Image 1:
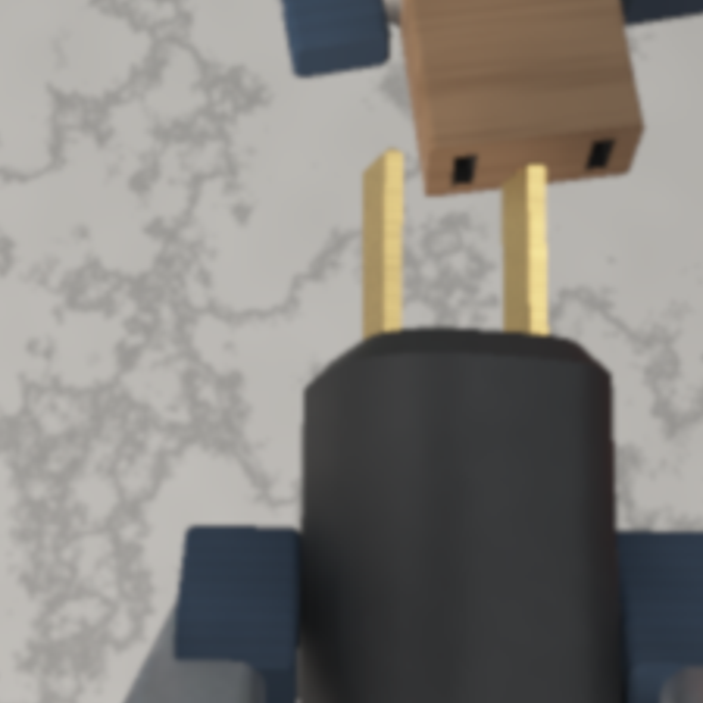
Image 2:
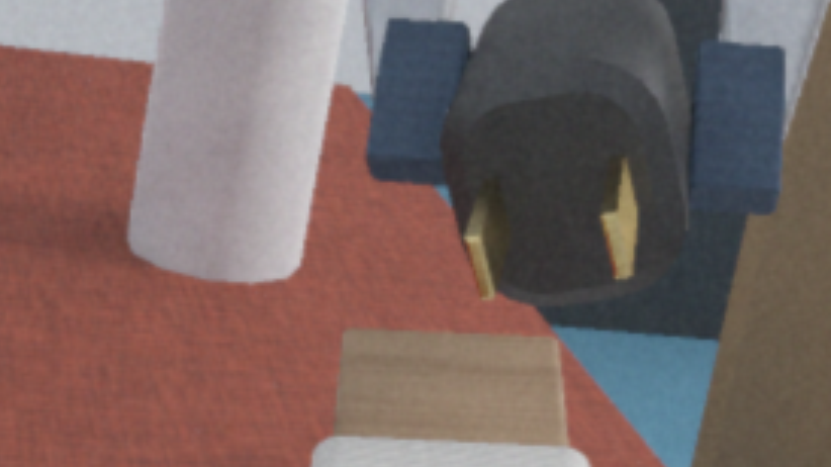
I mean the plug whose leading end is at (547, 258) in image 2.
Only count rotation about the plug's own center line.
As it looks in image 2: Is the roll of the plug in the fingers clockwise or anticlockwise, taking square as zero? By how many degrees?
anticlockwise, 16°
